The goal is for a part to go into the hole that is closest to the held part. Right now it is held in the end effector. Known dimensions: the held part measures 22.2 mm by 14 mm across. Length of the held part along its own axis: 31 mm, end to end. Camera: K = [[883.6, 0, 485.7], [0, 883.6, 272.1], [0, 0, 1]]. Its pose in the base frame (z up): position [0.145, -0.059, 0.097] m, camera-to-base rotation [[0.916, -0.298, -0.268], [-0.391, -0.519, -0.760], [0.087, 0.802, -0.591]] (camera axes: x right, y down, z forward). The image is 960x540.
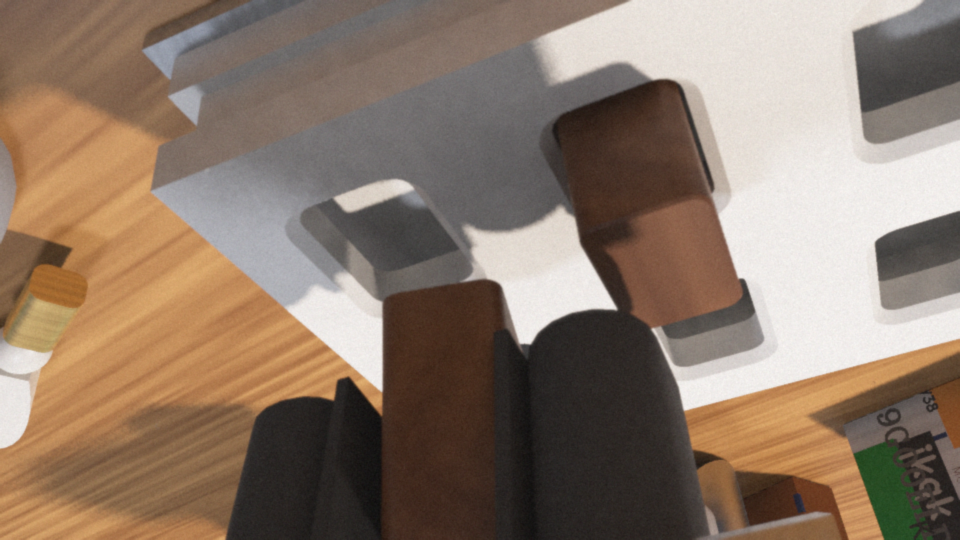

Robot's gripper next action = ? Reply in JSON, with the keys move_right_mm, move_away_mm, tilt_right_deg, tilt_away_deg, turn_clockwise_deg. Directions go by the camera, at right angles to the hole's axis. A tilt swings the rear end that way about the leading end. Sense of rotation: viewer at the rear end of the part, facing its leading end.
{"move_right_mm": -7.9, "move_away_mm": -0.1, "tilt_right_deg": 1, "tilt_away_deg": 0, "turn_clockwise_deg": -12}
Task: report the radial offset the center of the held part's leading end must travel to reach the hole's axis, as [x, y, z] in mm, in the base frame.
[-7.1, 3.4, 0.0]
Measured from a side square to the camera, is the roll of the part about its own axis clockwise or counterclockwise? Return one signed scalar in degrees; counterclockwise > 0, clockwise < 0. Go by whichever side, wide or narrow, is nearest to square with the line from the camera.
+10
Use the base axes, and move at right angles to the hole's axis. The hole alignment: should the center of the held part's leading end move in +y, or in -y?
+y
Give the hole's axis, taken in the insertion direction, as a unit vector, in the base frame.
[0.00, 0.00, -1.00]
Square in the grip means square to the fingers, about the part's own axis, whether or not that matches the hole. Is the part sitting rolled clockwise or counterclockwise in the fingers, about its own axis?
Clockwise
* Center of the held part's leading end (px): (458, 334)
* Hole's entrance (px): (391, 256)
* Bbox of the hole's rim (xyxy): [289, 183, 481, 316]
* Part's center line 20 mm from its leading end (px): (467, 490)
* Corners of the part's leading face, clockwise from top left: (377, 293), (499, 273), (528, 369), (424, 385)
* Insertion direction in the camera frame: [-0.09, -0.80, 0.59]
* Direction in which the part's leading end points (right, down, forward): [-0.07, -0.81, 0.59]
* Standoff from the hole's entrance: 1.2 cm
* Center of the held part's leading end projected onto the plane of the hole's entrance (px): (451, 254)
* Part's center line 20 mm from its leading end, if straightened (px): (471, 489)
